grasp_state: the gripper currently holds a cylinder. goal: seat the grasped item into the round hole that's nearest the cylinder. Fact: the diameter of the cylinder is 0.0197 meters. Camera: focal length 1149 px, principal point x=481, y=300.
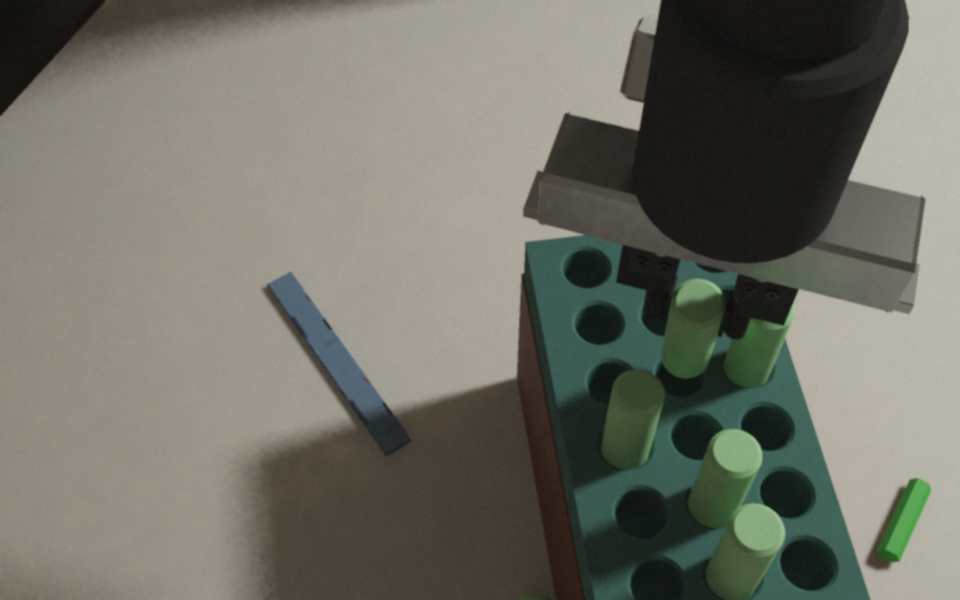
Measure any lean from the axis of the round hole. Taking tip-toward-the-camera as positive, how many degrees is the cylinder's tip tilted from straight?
-12 degrees
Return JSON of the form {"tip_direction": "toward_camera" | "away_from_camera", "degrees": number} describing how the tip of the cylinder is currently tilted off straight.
{"tip_direction": "away_from_camera", "degrees": 12}
